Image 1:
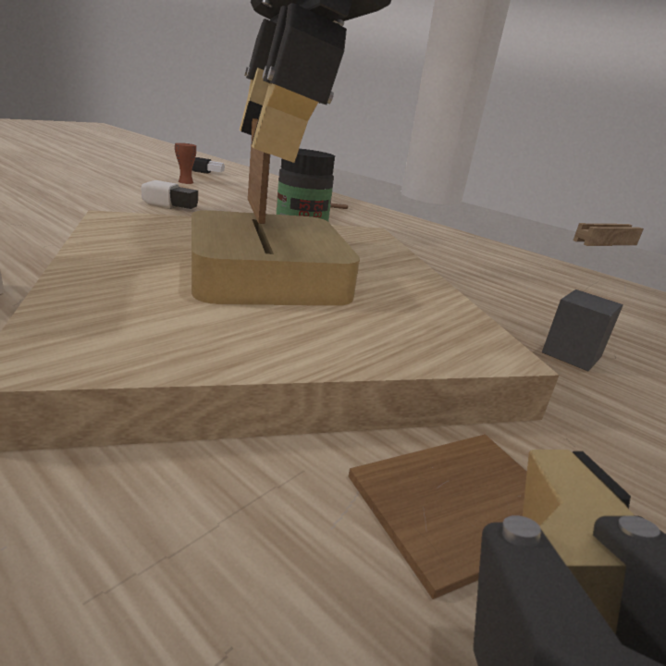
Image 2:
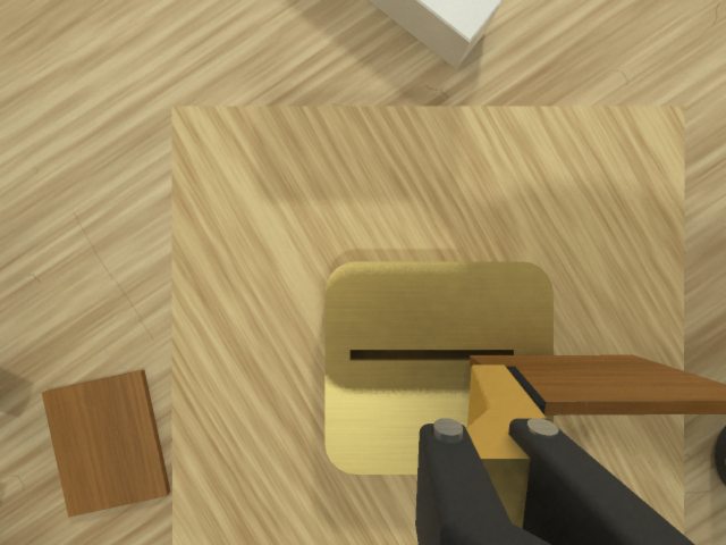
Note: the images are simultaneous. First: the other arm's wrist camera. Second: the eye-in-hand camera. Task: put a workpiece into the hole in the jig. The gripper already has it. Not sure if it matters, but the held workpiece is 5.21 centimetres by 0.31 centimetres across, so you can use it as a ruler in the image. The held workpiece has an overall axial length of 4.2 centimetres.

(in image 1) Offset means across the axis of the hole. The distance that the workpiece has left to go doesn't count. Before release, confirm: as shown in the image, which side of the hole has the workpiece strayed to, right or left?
Left
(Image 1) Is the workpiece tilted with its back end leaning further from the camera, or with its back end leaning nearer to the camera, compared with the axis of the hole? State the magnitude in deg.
1.1 deg further
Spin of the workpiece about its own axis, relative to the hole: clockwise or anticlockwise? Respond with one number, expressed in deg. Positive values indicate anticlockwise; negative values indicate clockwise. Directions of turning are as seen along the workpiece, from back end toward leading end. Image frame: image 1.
0.0
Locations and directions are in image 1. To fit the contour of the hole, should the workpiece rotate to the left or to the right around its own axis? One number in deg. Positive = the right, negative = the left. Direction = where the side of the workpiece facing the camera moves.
0.0
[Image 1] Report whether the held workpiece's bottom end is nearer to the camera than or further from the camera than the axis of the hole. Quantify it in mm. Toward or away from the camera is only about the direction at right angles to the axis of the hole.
37 mm further
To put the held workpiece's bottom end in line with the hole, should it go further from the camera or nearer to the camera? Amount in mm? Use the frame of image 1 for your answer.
37 mm nearer
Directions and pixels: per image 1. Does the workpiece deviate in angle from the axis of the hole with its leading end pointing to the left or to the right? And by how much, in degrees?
0.8 deg left
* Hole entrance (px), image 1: (261,235)
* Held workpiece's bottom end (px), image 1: (255,210)
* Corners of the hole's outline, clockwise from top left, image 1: (251,219), (258,219), (274,254), (265,253)
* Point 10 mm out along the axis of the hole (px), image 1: (263,212)
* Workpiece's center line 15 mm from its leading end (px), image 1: (257,180)
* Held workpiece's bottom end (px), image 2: (551,360)
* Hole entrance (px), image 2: (431,355)
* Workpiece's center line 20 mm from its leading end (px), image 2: (590,378)
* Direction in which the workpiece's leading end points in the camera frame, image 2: [-0.02, -0.02, 1.00]
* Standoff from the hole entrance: 1 mm
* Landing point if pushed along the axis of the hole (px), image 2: (549,359)
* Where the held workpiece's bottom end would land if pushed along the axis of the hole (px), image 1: (255,213)
